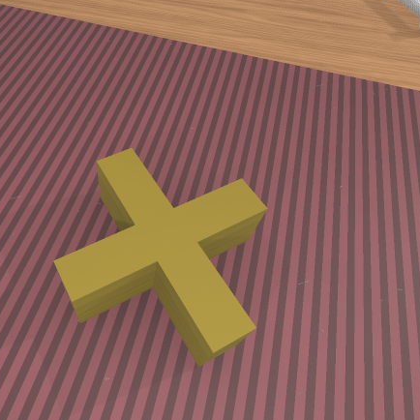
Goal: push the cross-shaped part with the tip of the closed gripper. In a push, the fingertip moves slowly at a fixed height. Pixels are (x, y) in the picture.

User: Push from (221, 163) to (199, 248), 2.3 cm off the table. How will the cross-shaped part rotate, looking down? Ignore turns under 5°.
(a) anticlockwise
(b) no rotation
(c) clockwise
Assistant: c
